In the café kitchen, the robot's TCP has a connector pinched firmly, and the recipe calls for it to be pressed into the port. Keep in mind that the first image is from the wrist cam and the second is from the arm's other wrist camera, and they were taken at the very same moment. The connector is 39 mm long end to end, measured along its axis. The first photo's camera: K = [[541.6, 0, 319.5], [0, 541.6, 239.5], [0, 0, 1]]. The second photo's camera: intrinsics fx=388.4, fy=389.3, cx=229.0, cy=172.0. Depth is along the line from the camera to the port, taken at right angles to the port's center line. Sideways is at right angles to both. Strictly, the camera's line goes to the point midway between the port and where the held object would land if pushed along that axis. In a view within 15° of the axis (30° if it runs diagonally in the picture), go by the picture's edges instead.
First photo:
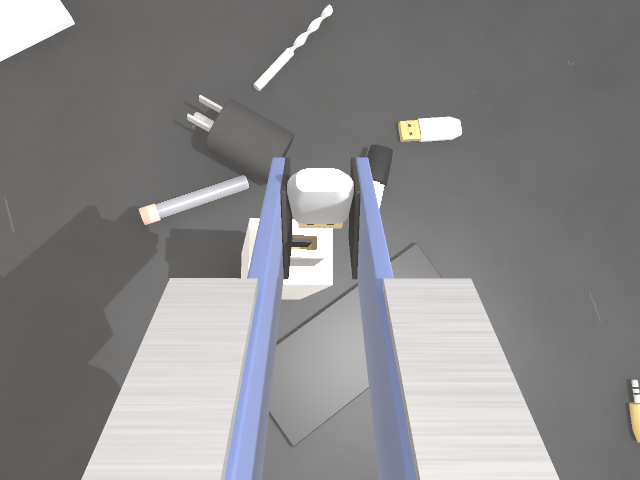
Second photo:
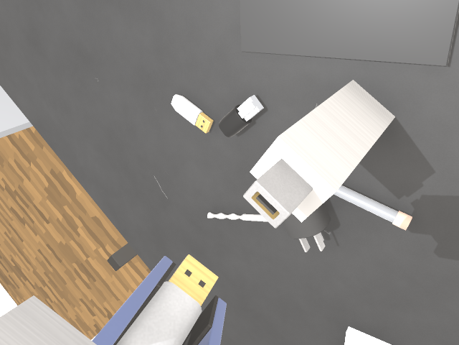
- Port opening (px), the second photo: [265, 205]
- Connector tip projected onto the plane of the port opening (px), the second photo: [266, 204]
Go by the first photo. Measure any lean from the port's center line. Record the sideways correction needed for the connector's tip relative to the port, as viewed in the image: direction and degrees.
Left, 10°
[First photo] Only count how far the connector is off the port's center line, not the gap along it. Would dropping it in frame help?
No
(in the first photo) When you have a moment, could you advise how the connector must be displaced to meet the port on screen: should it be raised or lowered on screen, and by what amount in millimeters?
Raised, 0.9 mm
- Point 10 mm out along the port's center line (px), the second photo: [252, 218]
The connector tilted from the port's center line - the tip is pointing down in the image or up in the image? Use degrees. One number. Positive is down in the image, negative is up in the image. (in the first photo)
0
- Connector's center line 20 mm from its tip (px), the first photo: [320, 203]
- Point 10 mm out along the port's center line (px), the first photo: [303, 237]
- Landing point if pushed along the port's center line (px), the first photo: [299, 244]
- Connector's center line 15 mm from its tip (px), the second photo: [176, 305]
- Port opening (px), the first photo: [299, 242]
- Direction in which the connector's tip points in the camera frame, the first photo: [0.00, 0.17, 0.98]
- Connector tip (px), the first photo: [320, 220]
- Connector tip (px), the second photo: [201, 268]
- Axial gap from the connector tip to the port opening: 42.7 mm
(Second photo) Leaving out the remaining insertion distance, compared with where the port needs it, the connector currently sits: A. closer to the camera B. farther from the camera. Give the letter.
A
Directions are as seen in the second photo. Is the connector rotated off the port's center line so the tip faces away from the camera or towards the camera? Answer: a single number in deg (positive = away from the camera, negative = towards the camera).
0
